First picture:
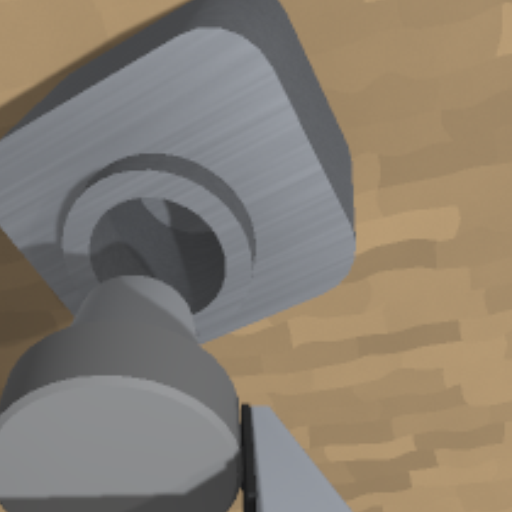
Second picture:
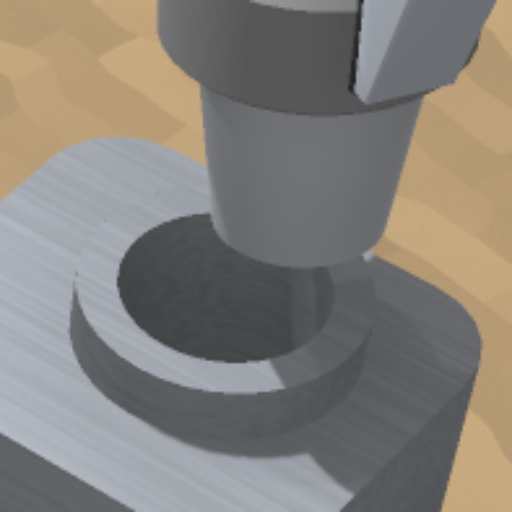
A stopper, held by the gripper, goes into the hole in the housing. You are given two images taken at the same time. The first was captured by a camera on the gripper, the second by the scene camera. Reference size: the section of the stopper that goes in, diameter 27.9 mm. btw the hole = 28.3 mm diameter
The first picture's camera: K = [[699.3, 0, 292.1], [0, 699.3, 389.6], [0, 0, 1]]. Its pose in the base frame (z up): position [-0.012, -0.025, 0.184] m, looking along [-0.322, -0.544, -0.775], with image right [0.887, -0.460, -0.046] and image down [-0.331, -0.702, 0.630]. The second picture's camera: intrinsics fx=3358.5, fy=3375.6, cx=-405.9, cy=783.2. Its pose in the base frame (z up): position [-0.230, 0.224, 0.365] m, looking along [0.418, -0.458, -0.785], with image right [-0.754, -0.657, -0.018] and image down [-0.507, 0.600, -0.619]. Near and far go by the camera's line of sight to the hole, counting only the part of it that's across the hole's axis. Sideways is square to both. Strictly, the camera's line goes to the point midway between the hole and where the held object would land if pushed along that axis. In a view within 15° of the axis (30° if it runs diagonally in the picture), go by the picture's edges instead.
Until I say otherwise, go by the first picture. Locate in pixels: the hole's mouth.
(157,262)
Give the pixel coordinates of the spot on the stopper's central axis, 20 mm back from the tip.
(128,386)
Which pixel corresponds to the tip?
(137,323)
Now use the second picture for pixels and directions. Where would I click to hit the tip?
(298,216)
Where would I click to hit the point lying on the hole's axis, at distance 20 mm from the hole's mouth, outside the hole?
(245,170)
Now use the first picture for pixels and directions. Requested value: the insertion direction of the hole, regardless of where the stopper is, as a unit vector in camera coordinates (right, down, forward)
[0.05, -0.63, 0.78]
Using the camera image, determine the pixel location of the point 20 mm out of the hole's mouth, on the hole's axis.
(136,314)
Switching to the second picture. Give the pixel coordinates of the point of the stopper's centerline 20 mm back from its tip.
(311,82)
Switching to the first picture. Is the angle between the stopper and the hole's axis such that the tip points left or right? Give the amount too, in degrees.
Left, 8 degrees
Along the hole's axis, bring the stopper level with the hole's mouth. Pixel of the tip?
(149,292)
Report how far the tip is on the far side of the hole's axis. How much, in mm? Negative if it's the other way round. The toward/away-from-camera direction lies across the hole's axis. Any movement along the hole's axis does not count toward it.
7.9
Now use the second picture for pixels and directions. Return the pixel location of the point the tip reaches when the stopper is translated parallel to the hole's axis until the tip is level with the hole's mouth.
(285,284)
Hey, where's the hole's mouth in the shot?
(225,286)
